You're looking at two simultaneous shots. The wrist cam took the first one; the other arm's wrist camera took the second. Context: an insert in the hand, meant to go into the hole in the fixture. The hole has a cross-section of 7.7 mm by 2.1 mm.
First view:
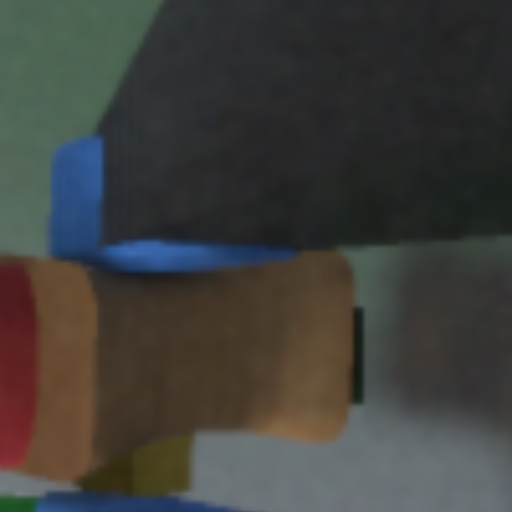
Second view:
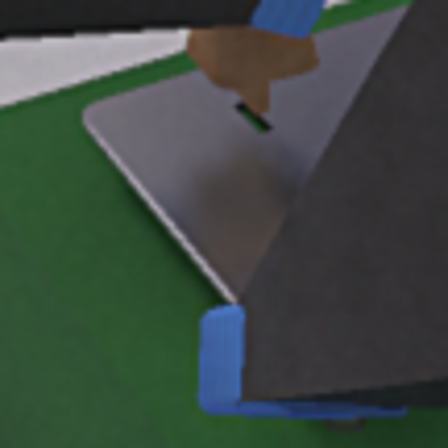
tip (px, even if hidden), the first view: [334, 331]
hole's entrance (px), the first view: [352, 355]
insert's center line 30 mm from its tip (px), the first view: [51, 361]
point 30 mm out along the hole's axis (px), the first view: [80, 362]
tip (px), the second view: [251, 101]
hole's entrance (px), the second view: [252, 116]
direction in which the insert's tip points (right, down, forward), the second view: [0.06, 0.75, 0.66]
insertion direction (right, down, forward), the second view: [0.04, 0.71, 0.70]
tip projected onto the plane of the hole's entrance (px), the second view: [250, 127]
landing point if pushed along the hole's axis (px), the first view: [367, 331]
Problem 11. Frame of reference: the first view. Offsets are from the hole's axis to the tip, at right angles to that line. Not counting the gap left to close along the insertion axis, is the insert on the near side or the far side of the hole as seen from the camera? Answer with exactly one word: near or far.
near
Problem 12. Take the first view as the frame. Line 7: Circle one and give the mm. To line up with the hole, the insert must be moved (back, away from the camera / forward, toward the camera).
Back, away from the camera, 1.5 mm
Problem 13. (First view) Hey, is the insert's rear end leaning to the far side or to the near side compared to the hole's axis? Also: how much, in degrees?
far side, 1°
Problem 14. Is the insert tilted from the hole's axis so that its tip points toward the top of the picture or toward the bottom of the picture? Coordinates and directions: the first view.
up
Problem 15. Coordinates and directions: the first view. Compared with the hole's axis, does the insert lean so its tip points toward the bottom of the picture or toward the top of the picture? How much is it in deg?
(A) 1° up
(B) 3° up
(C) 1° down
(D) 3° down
B
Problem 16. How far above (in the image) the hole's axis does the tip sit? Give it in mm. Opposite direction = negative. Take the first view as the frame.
1.9
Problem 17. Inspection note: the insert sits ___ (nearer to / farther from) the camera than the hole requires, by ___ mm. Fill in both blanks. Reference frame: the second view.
Nearer to, 2.4 mm
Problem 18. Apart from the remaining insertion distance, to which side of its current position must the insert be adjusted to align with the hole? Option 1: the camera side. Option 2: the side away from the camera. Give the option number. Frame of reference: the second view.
2
